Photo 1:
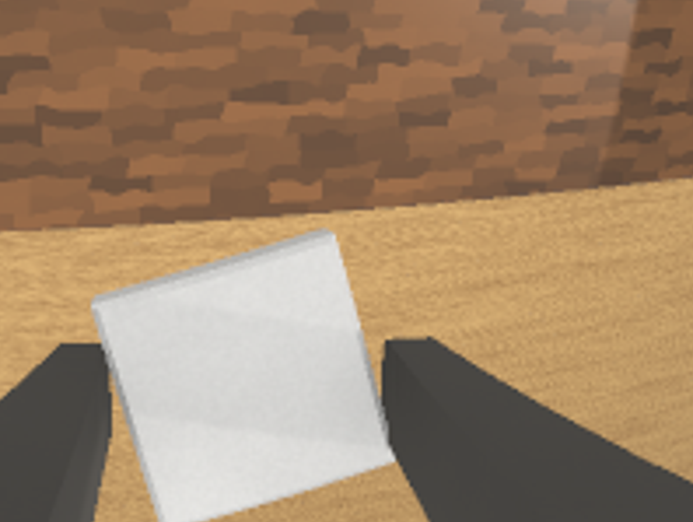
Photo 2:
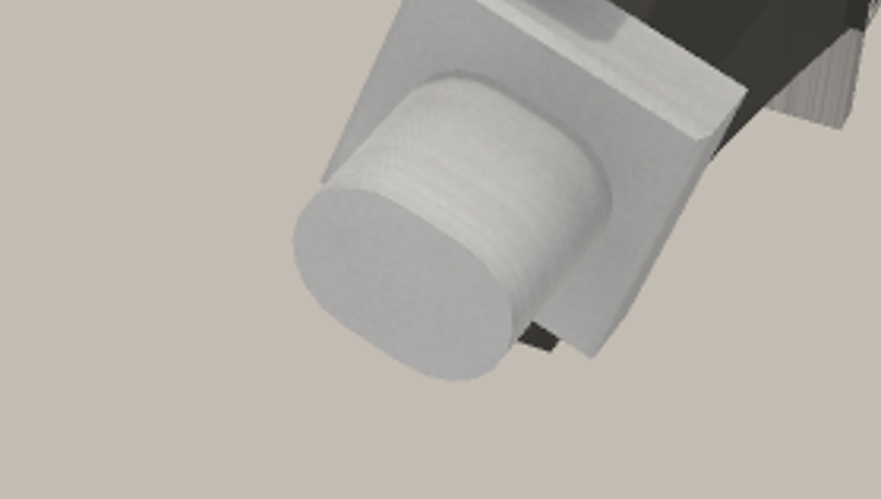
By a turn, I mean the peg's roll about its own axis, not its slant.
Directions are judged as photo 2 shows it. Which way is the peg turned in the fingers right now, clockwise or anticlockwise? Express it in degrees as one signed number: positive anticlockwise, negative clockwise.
-16
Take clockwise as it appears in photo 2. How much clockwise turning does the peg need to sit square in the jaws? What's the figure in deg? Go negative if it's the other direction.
-16
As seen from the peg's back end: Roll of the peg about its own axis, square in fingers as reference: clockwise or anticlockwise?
Anticlockwise
